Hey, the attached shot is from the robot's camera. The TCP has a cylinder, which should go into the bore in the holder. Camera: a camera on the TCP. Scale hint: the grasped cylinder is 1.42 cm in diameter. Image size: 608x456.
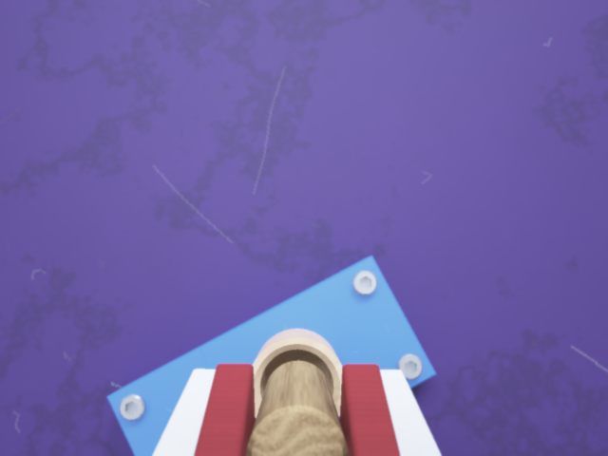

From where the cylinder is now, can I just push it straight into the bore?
Yes. It's lined up and straight, so slide it straight in.
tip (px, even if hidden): [297, 393]
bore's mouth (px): [296, 388]
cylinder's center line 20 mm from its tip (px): [297, 419]
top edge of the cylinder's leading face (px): [297, 363]
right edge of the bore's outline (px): [334, 388]
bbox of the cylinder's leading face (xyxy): [268, 363, 326, 423]
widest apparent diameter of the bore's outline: 77 px
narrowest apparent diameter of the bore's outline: 74 px
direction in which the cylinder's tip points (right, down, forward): [-0.01, 0.11, 0.99]
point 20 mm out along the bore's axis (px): [296, 411]
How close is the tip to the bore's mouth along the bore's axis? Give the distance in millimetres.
Can't tell exactly when looking along the axis: roughly 0 to 12 mm. A look from the side would settle it.
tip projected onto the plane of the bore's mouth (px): [297, 389]
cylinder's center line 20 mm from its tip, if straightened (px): [297, 419]
